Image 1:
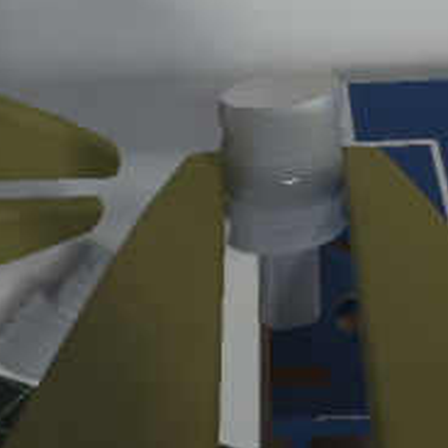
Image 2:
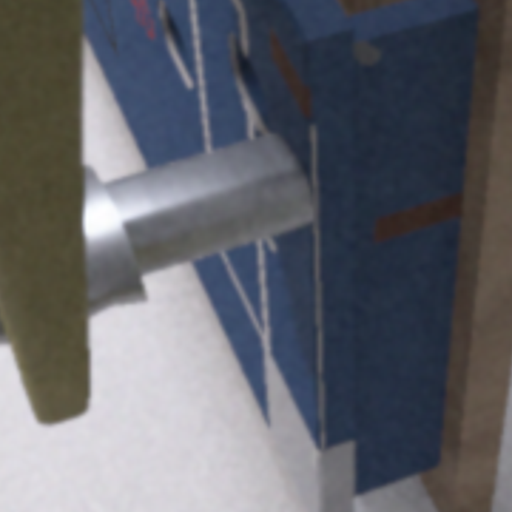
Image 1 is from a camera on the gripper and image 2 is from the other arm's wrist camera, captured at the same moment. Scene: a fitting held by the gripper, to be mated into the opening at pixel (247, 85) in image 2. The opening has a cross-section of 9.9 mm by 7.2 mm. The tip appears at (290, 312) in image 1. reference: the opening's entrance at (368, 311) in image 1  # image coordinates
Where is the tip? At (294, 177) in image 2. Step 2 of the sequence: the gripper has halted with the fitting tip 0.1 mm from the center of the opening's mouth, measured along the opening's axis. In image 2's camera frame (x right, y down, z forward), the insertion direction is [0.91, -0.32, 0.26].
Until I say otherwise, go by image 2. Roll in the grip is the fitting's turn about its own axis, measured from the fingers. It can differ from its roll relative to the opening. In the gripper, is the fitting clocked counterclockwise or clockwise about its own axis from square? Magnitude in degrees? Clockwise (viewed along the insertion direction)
Counterclockwise, 10.6°

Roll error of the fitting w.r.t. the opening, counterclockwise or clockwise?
Counterclockwise

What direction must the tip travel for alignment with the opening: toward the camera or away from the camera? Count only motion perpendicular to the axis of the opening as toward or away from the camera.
Away

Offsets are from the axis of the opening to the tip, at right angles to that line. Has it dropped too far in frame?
Yes

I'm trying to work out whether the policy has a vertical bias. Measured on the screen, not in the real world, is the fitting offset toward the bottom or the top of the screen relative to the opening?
Bottom

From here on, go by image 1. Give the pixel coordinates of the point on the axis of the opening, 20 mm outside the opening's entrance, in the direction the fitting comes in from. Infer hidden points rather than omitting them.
(369, 207)

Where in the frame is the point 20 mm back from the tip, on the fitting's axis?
(285, 208)

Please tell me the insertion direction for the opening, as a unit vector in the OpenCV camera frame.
[0.05, 0.86, 0.51]

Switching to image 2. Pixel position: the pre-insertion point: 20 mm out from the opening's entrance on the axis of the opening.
(26, 148)

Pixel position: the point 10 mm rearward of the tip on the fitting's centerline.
(182, 211)

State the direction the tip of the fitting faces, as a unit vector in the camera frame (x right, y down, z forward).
[0.91, -0.32, 0.26]

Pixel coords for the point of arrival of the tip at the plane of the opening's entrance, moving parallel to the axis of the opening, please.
(296, 177)

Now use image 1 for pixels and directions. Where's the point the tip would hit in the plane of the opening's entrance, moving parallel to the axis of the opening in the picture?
(290, 313)
